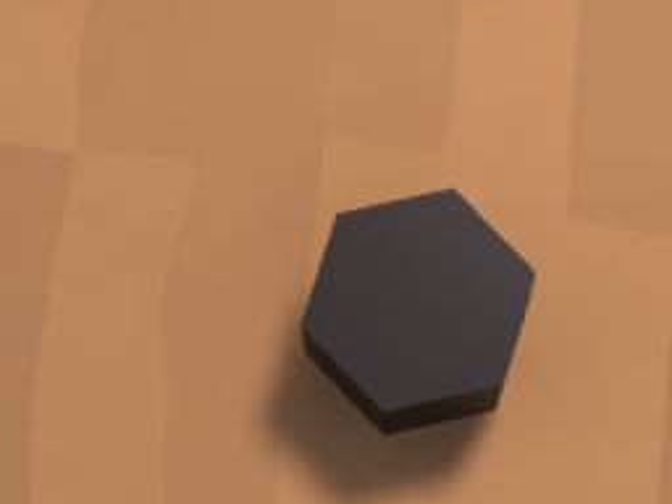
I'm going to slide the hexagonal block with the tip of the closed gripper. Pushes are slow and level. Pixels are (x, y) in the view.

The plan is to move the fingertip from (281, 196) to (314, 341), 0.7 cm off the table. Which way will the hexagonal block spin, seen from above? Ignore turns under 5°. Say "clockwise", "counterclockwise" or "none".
counterclockwise

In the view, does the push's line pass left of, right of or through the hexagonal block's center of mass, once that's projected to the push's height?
Left of it

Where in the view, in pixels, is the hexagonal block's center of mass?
(417, 313)

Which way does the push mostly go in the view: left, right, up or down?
down
